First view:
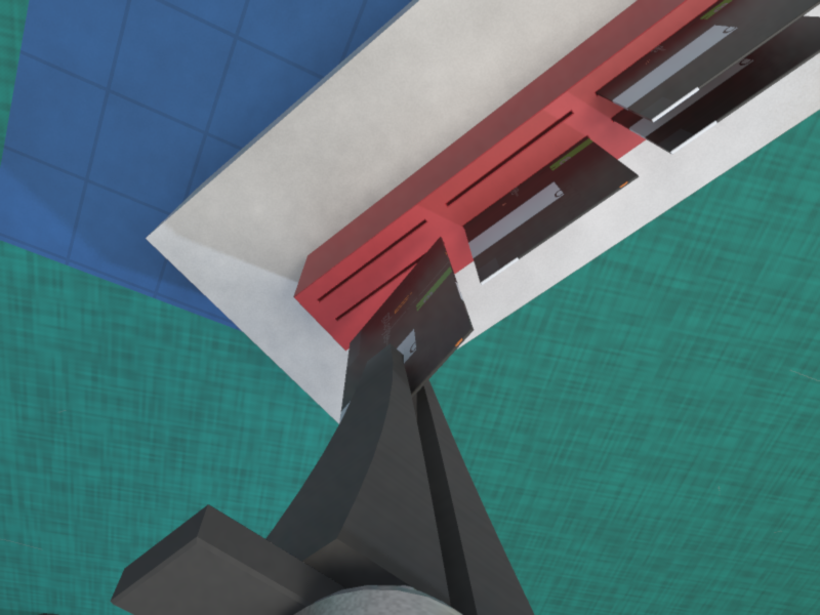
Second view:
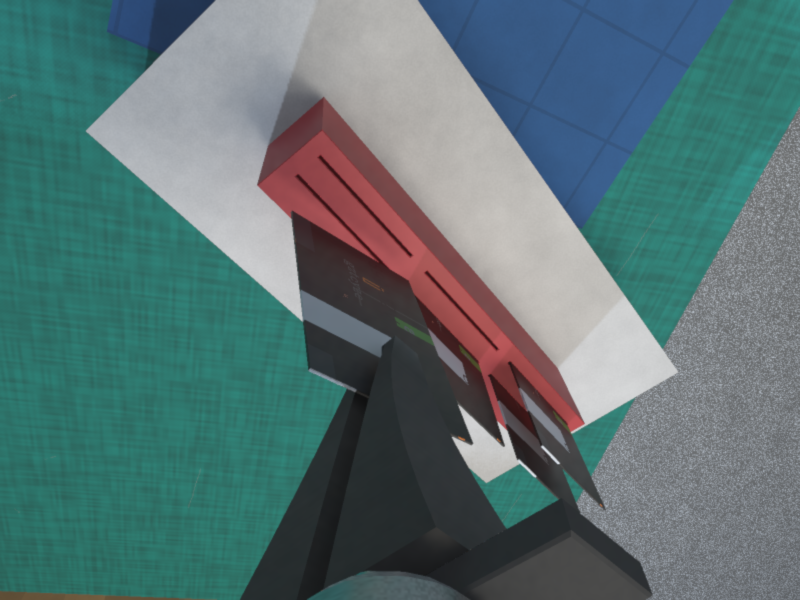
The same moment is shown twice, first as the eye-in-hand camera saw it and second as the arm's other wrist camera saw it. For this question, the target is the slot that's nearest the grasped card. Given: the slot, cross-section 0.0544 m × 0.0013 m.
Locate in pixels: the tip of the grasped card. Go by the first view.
[394, 291]
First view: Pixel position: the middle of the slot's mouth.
[387, 282]
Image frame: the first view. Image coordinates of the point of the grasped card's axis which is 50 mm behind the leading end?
[397, 347]
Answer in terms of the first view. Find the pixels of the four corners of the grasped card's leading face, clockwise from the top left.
[437, 239], [439, 240], [353, 341], [351, 340]
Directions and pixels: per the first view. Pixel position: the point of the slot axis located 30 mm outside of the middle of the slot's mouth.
[386, 318]
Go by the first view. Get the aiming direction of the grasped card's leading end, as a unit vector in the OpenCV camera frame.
[-0.03, -0.36, 0.93]
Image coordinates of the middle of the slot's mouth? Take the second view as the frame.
[346, 226]
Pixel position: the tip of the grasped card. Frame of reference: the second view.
[352, 248]
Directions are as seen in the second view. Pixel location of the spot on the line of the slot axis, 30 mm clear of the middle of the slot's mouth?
[347, 264]
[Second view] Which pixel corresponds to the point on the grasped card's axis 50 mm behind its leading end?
[374, 327]
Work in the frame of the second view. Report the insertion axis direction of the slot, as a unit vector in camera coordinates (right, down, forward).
[-0.09, -0.54, 0.84]
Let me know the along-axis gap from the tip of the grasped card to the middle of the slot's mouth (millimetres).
13.1 mm
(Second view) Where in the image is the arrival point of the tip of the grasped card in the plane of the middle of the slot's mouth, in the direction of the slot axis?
[352, 232]
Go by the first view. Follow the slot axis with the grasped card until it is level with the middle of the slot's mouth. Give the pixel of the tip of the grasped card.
[394, 277]
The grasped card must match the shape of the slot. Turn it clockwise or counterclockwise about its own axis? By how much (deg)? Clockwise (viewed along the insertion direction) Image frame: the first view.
Clockwise, 13°
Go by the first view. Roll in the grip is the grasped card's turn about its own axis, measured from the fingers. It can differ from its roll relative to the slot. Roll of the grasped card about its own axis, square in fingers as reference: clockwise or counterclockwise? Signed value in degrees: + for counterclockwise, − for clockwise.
7
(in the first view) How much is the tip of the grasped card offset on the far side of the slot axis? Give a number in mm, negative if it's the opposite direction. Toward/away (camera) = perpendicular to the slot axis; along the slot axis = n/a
-2.3
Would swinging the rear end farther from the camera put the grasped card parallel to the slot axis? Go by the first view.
Yes
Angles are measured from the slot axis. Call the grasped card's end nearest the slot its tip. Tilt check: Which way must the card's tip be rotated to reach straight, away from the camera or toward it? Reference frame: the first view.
The tip must be rotated 6° toward the camera.
